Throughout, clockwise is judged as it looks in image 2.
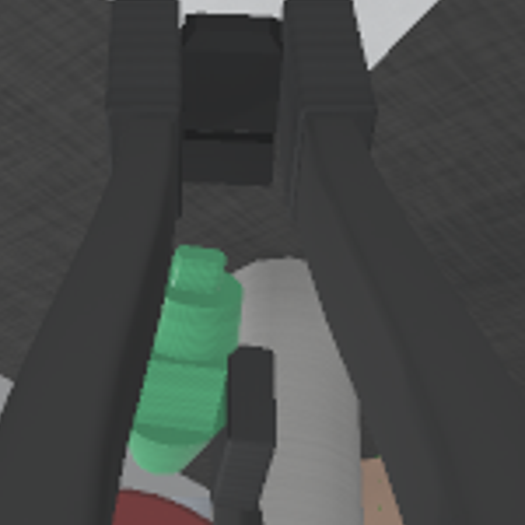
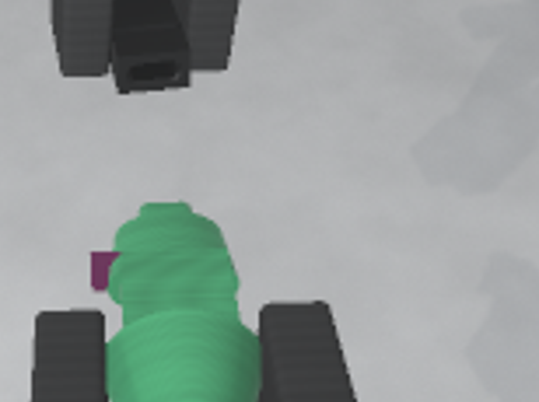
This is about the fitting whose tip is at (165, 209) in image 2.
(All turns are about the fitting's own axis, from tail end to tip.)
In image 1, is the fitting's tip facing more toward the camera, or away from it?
Toward
